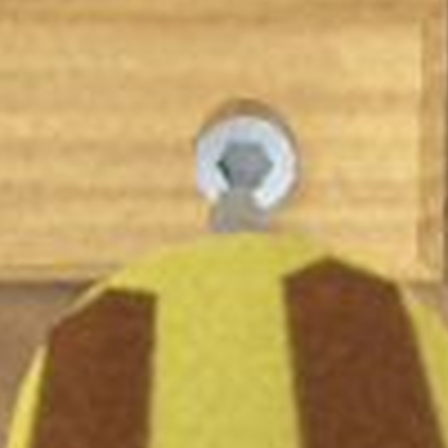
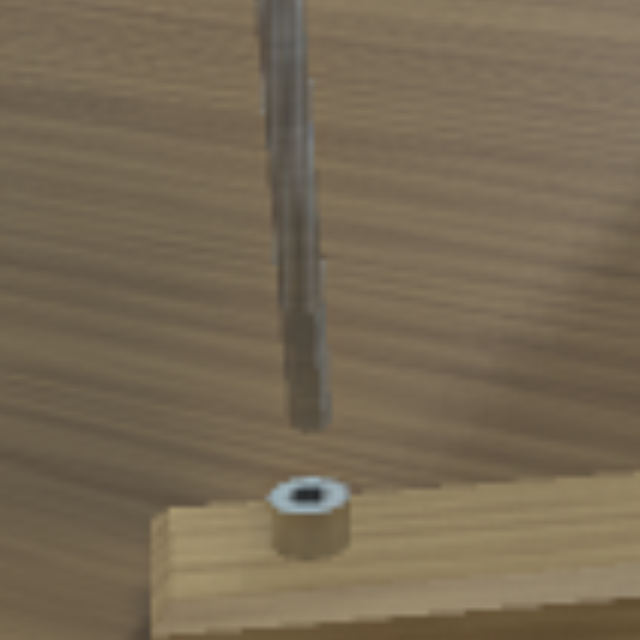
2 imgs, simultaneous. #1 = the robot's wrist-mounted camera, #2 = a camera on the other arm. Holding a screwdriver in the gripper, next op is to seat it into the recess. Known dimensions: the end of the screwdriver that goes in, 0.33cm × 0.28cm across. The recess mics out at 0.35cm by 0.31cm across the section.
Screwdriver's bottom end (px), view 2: (310,424)
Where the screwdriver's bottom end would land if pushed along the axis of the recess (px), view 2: (314,488)
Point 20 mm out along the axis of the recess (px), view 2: (293,245)
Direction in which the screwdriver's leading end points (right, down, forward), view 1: [-0.02, -0.28, 0.96]
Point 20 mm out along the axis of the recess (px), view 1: (245,272)
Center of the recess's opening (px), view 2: (308,495)
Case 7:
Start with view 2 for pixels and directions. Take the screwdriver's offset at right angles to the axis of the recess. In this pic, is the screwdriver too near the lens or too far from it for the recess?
Too far
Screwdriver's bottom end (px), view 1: (236,210)
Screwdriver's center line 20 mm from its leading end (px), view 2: (292,176)
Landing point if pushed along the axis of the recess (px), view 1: (236,183)
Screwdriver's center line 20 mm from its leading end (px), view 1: (241,297)
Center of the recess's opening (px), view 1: (244,165)
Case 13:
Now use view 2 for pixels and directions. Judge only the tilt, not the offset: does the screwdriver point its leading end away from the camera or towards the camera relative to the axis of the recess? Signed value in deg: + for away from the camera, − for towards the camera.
5
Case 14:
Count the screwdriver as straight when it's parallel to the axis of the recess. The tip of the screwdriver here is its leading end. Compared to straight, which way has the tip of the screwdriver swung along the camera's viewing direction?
Away from the camera
